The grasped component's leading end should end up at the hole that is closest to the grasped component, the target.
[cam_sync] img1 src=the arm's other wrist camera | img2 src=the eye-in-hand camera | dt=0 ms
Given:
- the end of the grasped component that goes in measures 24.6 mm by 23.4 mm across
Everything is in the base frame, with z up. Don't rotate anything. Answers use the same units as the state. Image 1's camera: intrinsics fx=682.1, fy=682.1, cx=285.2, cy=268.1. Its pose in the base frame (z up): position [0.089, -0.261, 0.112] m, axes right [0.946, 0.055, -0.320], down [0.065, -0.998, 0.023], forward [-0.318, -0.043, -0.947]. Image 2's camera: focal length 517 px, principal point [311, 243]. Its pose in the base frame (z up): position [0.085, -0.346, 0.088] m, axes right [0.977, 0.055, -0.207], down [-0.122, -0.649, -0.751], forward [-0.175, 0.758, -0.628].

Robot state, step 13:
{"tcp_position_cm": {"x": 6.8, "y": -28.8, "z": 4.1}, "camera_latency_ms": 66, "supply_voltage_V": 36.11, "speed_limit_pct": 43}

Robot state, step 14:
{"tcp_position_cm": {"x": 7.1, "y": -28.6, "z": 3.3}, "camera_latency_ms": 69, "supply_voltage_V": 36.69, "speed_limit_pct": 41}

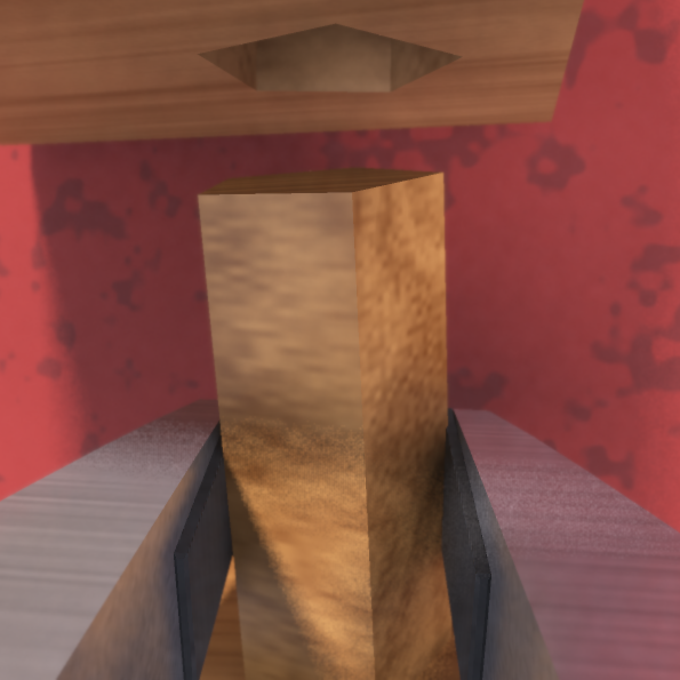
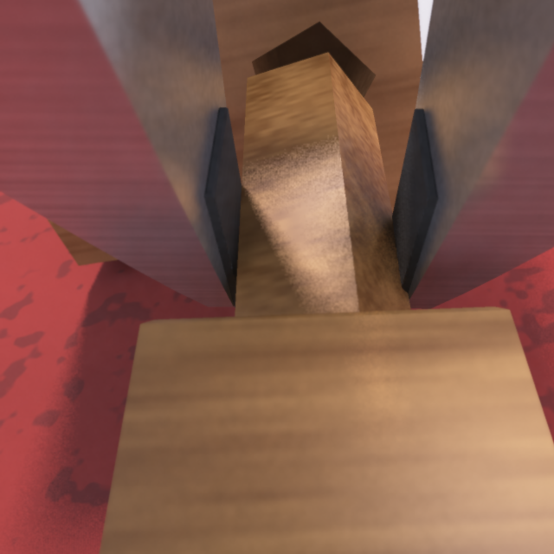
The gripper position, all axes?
{"x": 7.1, "y": -28.6, "z": 3.3}
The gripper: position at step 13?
{"x": 6.8, "y": -28.8, "z": 4.1}
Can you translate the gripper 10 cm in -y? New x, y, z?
{"x": 7.1, "y": -38.6, "z": 3.3}
